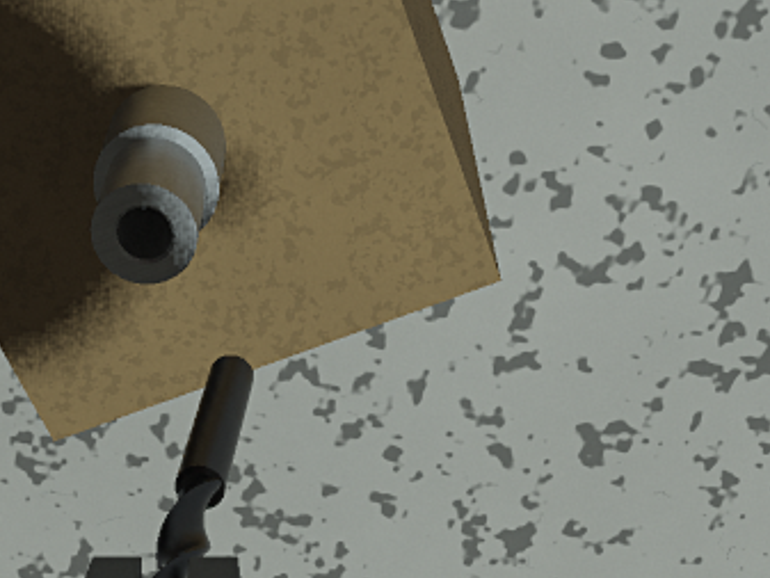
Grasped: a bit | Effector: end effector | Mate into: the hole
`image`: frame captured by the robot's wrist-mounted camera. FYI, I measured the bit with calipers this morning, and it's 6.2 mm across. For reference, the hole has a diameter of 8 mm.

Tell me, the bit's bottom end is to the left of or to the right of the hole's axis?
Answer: Right
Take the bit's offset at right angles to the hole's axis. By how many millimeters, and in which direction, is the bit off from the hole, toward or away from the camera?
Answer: 8.4 mm away from the camera
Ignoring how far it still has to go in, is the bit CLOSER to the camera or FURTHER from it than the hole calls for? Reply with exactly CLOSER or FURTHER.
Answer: FURTHER
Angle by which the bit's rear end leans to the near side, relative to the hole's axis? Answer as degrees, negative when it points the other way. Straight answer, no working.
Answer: 1
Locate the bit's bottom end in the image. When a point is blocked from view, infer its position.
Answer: (232, 373)
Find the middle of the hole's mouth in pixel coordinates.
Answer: (144, 235)
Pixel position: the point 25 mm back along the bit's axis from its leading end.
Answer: (207, 461)
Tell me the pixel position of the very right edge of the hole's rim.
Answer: (171, 240)
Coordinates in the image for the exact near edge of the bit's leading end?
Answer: (235, 357)
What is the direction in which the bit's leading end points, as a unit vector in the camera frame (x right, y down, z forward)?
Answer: [0.10, -0.55, 0.83]
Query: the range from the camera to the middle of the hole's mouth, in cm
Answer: 22.9 cm
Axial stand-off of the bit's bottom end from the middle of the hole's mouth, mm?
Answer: 20.7 mm
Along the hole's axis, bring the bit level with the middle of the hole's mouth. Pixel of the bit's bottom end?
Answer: (239, 307)
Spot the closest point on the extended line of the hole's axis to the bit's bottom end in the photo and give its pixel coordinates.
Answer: (128, 296)
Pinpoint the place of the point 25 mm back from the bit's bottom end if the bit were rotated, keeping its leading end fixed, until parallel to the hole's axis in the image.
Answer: (221, 467)
